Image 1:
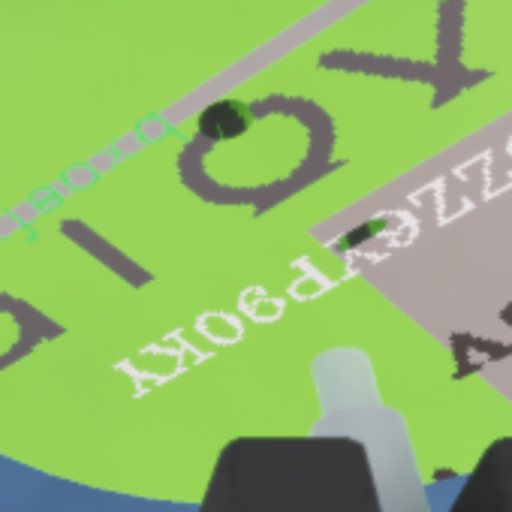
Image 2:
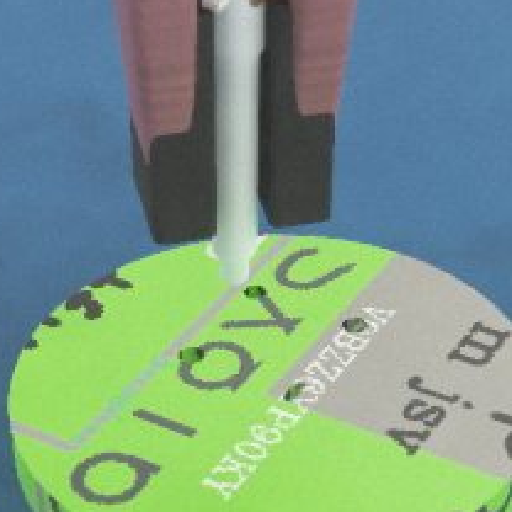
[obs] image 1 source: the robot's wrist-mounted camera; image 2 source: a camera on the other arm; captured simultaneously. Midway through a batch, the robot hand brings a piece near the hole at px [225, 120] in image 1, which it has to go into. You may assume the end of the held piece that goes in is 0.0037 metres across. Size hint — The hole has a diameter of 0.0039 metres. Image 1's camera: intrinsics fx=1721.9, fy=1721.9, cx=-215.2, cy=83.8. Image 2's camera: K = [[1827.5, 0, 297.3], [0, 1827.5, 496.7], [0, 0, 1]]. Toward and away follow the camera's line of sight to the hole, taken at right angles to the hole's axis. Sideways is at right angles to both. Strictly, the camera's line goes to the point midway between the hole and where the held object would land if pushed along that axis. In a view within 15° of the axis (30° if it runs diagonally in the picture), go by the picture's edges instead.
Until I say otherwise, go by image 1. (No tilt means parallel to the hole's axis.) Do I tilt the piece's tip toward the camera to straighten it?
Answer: No.
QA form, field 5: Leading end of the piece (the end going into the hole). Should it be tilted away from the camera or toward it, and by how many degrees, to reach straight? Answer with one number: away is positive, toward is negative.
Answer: 6.3°
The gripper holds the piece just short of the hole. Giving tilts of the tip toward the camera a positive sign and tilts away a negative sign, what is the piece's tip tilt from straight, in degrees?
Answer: +6.3°
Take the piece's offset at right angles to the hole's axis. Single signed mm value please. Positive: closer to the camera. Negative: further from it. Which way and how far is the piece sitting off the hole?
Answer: -8
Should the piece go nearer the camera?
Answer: Yes
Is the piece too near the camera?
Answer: No
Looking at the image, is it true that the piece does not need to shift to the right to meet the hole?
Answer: Yes
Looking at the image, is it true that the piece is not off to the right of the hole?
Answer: No
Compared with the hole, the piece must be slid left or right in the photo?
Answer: Left
